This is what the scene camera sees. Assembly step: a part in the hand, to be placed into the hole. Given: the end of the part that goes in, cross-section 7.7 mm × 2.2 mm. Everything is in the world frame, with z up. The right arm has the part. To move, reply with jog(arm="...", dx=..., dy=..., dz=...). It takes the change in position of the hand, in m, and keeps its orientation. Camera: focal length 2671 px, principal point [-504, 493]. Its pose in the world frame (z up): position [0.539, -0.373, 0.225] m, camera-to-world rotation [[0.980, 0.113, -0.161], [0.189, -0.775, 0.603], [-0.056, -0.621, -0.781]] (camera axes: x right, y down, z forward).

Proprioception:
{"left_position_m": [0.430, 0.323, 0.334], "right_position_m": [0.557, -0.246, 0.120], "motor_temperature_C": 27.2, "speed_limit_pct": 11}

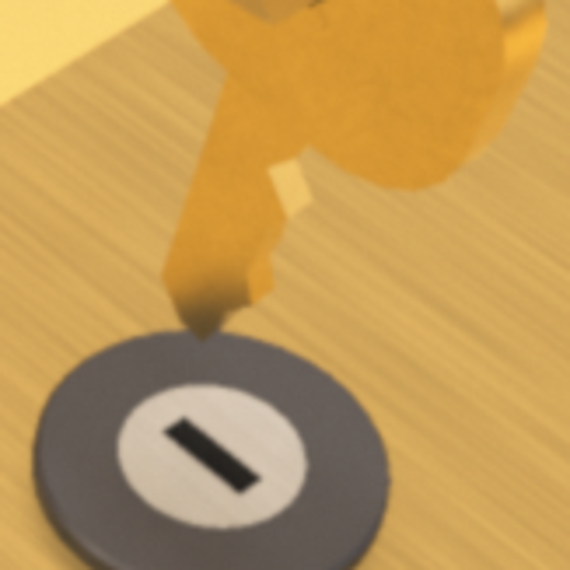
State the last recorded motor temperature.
27.2 C

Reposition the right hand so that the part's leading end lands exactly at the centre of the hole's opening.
jog(arm="right", dx=0.002, dy=-0.004, dz=-0.010)

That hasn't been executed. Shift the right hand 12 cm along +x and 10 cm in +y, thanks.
jog(arm="right", dx=0.120, dy=0.100, dz=0.000)
